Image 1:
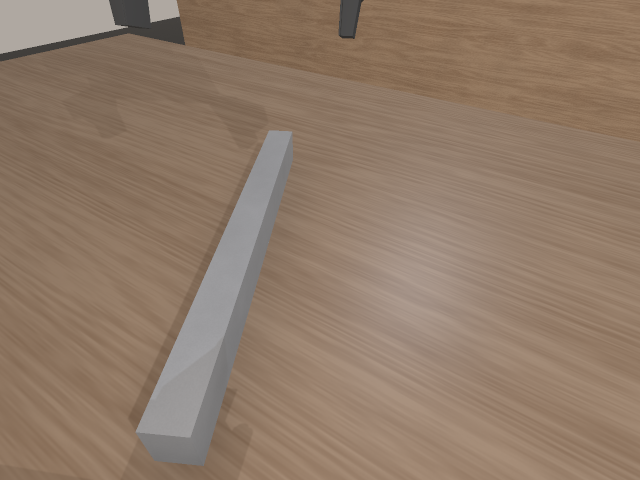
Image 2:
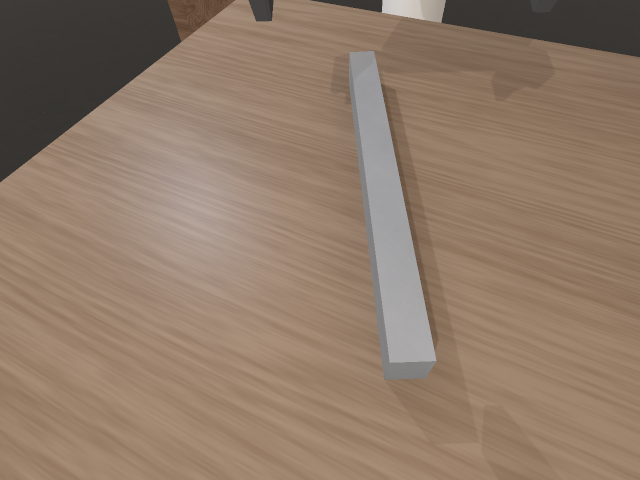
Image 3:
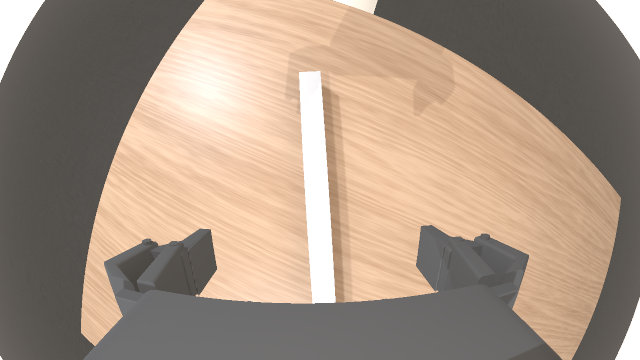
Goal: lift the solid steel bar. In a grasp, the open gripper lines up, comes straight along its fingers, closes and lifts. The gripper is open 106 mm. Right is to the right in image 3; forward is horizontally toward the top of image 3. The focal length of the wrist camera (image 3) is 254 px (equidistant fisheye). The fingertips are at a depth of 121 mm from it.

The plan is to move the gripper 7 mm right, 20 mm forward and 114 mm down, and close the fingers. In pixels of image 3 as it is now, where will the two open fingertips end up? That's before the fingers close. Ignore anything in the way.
(267, 208) and (378, 206)

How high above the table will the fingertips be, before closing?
21 mm

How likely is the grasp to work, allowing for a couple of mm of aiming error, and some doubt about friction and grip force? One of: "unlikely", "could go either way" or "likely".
could go either way

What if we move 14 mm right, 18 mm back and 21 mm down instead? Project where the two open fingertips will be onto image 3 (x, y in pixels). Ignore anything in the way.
(250, 275) and (424, 268)

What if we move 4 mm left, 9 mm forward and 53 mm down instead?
(237, 224) and (385, 222)
